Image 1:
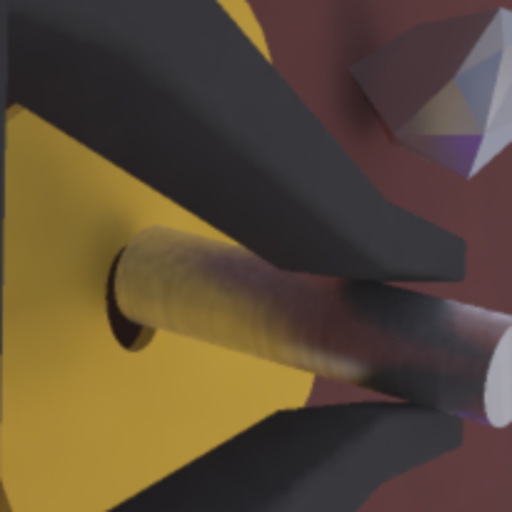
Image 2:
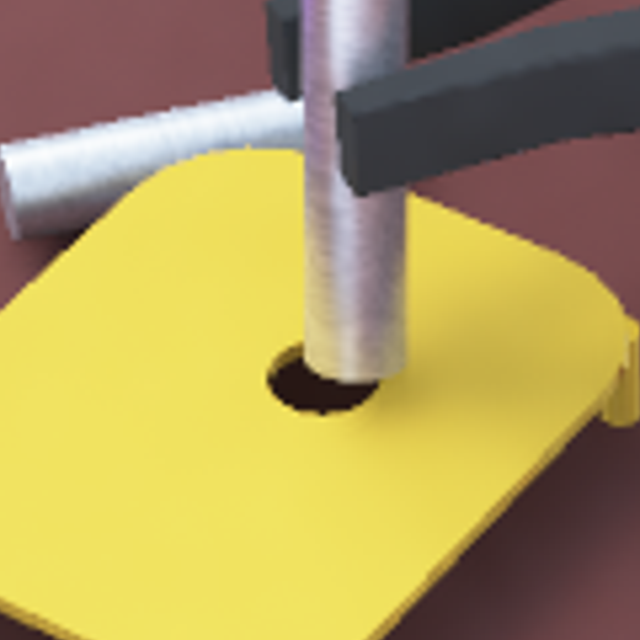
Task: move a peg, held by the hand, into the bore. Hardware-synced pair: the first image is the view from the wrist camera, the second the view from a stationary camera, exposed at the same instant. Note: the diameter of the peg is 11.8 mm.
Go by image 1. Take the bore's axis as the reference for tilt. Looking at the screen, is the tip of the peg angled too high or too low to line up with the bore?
Too high
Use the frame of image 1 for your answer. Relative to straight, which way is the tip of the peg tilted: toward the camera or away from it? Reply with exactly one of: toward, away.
away
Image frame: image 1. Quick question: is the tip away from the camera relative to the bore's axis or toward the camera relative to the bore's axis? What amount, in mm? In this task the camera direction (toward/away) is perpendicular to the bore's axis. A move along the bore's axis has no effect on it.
Toward, 3 mm
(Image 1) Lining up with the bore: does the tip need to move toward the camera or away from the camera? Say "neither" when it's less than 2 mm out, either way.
Away
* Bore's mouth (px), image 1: (135, 297)
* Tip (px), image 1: (149, 274)
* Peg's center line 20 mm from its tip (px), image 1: (291, 313)
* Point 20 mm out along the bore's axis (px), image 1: (290, 299)
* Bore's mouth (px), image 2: (323, 376)
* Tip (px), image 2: (356, 358)
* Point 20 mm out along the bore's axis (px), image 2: (315, 240)
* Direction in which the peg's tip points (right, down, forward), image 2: [0.02, 0.95, 0.32]
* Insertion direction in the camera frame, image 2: [0.08, 0.83, 0.56]
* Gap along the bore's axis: 4 mm
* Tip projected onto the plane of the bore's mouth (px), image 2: (358, 382)
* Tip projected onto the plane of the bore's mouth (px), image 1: (121, 273)
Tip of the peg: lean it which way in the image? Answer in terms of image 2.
Right
